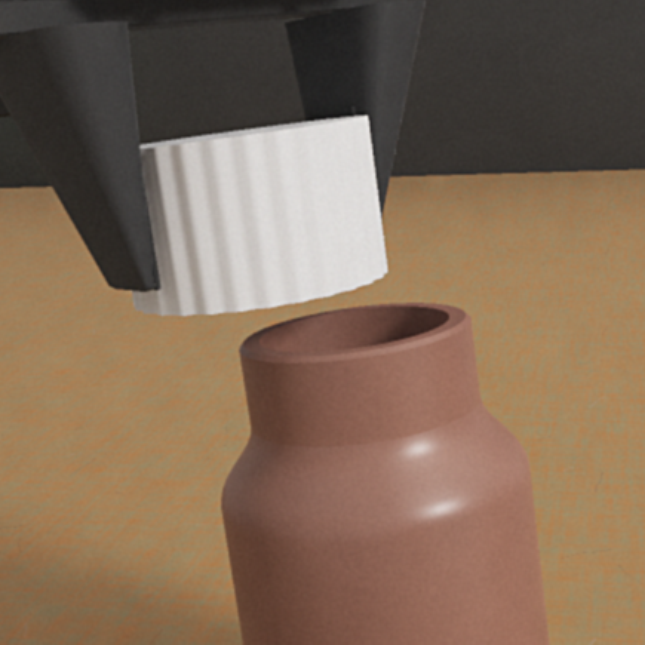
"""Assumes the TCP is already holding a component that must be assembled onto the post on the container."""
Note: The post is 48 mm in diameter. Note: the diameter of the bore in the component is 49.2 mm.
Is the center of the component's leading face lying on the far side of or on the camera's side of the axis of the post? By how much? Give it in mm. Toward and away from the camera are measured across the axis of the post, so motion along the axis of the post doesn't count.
far side, 6 mm
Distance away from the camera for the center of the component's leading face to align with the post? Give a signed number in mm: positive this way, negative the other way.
-6
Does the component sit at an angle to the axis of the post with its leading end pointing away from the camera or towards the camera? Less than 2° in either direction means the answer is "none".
none
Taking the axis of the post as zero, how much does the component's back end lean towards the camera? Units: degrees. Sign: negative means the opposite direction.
0
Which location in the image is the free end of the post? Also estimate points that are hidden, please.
(354, 327)
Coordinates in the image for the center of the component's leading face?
(261, 286)
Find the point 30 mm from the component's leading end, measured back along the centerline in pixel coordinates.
(240, 142)
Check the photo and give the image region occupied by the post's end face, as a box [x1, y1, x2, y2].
[243, 302, 465, 356]
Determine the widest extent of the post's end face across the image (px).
225 px
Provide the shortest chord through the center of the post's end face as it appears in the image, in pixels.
45 px
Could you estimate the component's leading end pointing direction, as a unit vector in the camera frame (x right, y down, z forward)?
[0.13, 0.98, 0.17]
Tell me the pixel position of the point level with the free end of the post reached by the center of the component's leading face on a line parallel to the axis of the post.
(268, 333)
